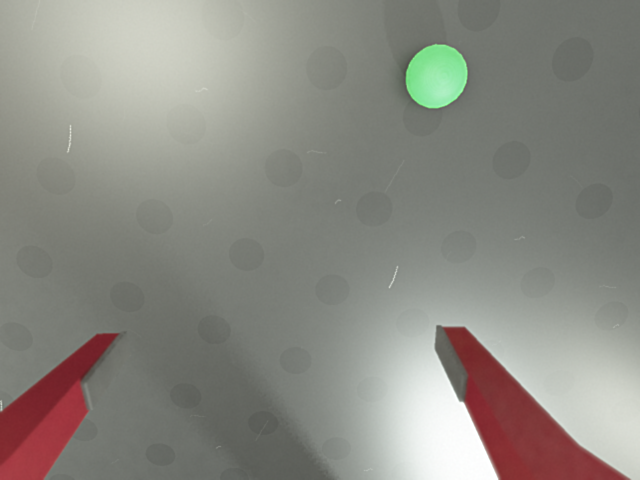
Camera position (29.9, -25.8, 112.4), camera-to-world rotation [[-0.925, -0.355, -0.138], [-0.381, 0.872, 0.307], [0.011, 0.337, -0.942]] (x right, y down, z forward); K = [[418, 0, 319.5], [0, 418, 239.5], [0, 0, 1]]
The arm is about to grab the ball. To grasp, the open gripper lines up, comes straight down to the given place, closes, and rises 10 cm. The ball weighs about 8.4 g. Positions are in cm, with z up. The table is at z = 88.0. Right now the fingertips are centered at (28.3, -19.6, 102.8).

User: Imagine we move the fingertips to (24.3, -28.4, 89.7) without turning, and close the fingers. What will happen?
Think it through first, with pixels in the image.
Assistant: Open fingertips: (355, 86) and (514, 83)
Their height above the table: 1.7 cm
Way in: clear.
The fingers overlap it by 1.3 cm from their tips.
Width at the pads: 2.8 cm
Once gripped, the pads press on it about 10° from head-on.
Weight: about 8.4 g
Center of mass: (435, 76), 0.4 cm horizontally from the middle of where it's gripped
The pads can hold that.
Answer: It's held firmly, and lifts cleanly.

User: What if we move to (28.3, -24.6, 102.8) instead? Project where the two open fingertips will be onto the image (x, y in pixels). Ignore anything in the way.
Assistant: (180, 171) and (534, 164)

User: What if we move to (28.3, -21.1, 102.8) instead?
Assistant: (142, 298) and (460, 292)
